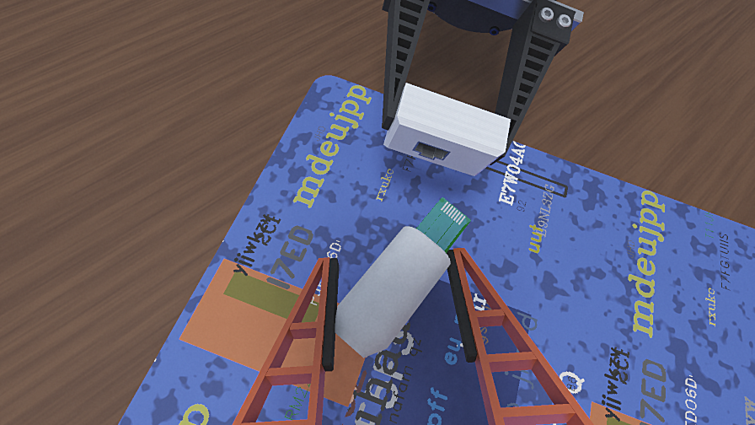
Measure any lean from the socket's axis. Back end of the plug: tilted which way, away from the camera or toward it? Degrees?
Toward the camera, 6°
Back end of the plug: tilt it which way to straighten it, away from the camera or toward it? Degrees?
Away from the camera, 6°
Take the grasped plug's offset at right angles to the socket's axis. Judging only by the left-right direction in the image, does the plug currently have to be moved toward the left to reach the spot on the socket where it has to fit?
Yes
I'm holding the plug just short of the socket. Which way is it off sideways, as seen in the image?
Right.
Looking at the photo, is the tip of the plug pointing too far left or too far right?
It's pointing too far right.
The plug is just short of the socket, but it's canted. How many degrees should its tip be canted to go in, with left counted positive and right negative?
+24°
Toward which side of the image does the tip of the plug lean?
Right
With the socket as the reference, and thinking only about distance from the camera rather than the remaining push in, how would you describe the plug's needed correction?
Further from the camera
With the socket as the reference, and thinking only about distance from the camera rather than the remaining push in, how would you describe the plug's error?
Closer to the camera than the target
